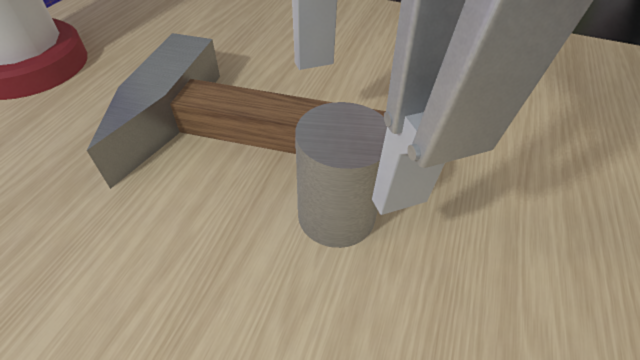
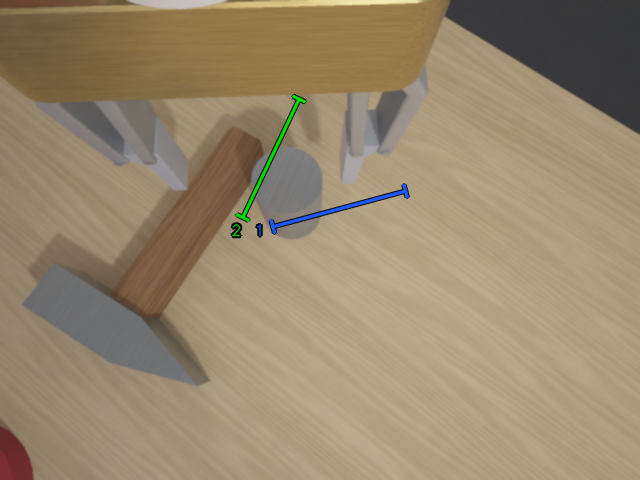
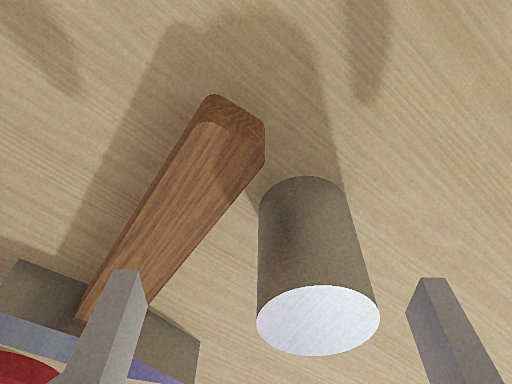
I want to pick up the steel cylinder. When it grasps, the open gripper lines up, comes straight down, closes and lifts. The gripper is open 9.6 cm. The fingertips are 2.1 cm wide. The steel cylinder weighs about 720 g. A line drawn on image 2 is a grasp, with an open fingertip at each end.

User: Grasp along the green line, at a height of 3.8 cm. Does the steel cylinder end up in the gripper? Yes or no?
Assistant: No

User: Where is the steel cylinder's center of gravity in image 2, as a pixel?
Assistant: (290, 197)
